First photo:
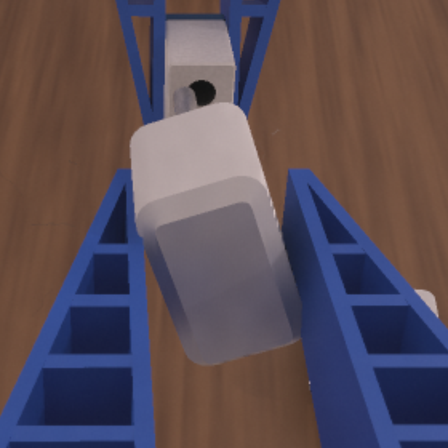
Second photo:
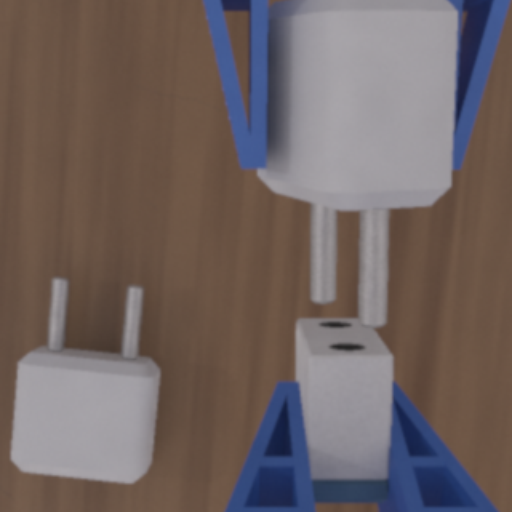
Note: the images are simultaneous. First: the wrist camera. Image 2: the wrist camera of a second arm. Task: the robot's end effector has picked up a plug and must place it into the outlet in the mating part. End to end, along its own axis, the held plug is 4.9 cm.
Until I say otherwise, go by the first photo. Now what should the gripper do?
Tilt the plug's back end 2° away from the viewer, pivoting on its tip. Twist it 19° clockwise, as seen from its back end. Move the plug 2.1 mm away from the viewer. Then push it straight in.

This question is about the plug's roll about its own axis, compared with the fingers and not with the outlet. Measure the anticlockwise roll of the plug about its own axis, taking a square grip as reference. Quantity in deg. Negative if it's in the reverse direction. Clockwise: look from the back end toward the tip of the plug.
+19

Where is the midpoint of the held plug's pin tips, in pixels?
(197, 137)

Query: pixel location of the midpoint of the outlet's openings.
(198, 135)

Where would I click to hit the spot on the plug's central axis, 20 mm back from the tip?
(207, 190)

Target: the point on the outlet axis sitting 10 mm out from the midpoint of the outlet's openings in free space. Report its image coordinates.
(202, 161)

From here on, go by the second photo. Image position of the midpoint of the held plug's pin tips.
(346, 312)

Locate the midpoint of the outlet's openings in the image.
(340, 335)

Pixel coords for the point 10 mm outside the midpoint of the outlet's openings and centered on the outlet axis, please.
(342, 275)

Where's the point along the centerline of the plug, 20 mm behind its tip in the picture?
(348, 189)

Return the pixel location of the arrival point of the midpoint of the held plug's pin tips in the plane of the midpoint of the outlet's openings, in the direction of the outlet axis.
(345, 337)

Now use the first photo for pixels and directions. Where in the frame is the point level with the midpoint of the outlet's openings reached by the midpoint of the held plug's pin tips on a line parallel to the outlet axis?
(196, 126)

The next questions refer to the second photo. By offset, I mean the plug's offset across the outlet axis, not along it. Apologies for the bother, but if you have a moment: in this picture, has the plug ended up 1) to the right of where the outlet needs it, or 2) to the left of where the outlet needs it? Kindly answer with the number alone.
1
